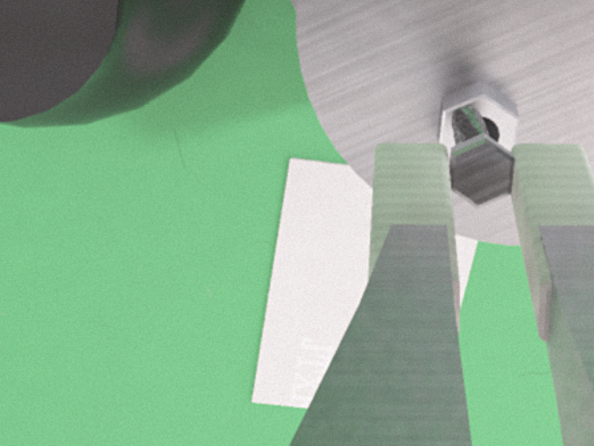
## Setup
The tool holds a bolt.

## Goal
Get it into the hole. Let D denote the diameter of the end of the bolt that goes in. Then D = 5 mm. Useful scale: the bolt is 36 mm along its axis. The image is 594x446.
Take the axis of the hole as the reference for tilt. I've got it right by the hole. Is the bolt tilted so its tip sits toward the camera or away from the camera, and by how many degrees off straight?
Tip away from the camera, 13.4°

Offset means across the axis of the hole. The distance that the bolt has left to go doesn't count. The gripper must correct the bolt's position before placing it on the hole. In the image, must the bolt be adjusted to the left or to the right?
To the right

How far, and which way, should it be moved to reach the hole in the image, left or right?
1.5 mm right

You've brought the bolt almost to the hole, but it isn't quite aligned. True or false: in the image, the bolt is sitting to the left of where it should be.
True

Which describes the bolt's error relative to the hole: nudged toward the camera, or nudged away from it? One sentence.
It's nudged toward the camera.

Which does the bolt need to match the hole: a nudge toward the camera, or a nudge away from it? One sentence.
It needs a nudge away from the camera.
